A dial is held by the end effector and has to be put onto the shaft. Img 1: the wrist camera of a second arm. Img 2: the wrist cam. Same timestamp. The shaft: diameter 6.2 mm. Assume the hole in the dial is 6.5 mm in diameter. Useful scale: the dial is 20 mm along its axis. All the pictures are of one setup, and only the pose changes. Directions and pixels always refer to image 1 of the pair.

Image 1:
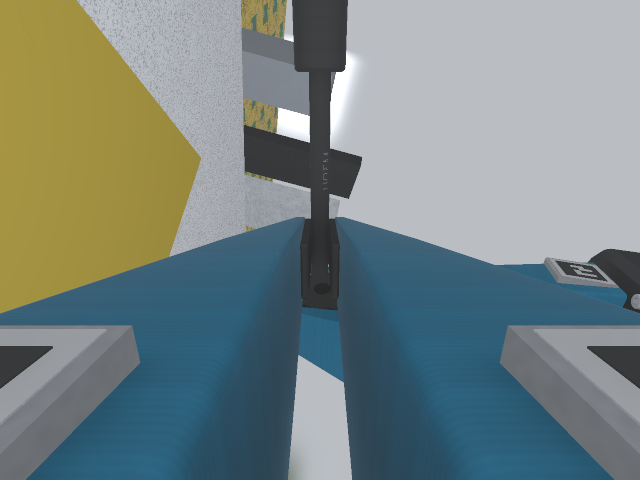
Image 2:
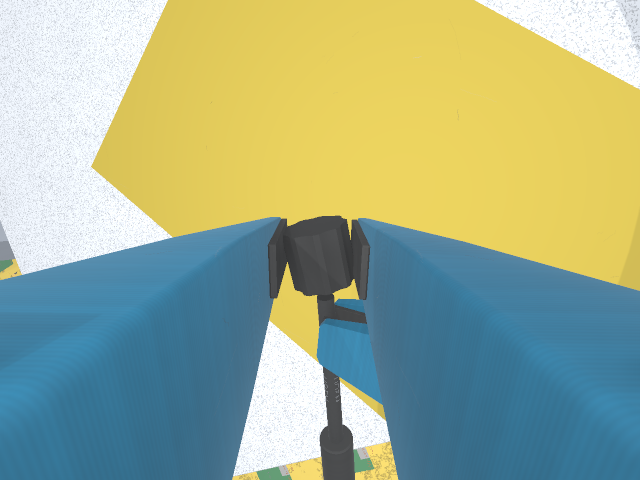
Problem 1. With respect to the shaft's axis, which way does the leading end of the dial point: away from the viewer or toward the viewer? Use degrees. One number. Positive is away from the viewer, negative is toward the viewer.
-7
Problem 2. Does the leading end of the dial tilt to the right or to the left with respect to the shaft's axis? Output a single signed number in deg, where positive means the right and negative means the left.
-3
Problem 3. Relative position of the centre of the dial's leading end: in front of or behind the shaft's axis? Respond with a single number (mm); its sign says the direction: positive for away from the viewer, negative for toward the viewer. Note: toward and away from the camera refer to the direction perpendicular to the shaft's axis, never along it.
-0.8
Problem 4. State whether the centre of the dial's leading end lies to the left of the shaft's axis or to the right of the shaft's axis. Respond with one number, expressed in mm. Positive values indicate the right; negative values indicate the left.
0.8
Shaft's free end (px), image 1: (319, 272)

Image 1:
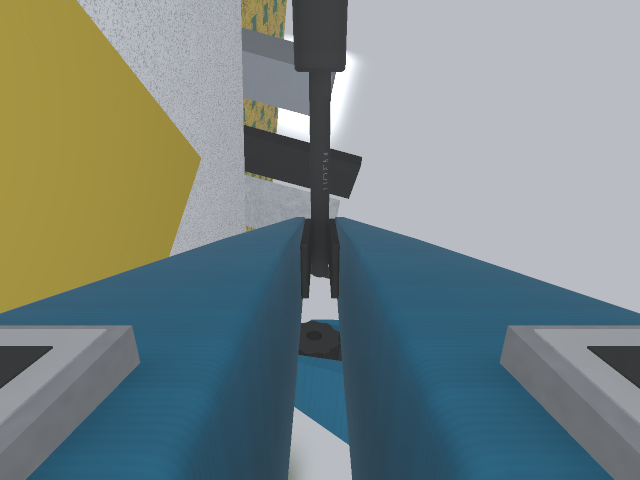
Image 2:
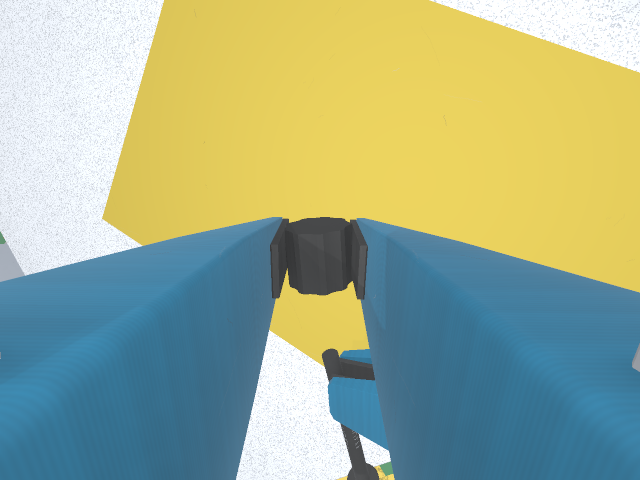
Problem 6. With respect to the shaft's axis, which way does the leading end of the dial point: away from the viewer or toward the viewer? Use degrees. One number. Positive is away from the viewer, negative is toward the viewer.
8
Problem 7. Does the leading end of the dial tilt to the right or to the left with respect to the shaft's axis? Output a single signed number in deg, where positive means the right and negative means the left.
4
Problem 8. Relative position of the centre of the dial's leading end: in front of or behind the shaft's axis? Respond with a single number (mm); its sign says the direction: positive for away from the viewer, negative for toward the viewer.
-2.8
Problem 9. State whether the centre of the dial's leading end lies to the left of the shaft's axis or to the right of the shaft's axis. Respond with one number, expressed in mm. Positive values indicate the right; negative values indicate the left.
-2.3
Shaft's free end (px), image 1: (319, 272)

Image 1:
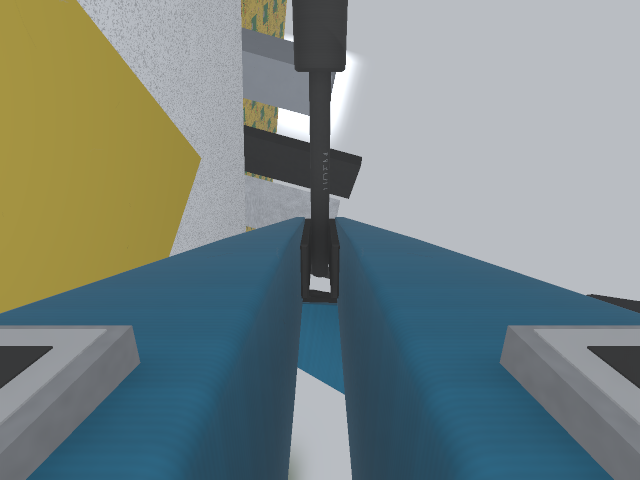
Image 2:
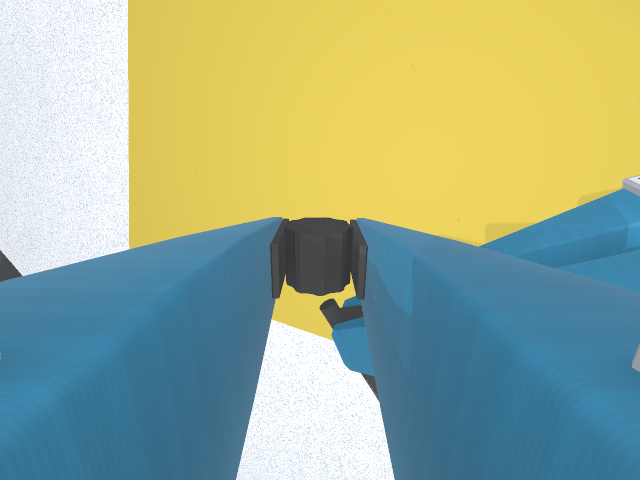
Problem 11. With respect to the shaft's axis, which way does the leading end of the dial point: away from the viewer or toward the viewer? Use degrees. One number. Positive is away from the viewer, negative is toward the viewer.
30
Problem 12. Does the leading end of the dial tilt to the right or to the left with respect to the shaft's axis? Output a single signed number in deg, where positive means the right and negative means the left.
9
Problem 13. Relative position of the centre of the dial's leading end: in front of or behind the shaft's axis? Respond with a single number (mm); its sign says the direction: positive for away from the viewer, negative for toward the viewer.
-1.2
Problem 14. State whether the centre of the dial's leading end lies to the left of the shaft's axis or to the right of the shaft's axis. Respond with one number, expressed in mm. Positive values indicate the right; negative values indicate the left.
-1.1
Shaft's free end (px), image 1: (319, 272)
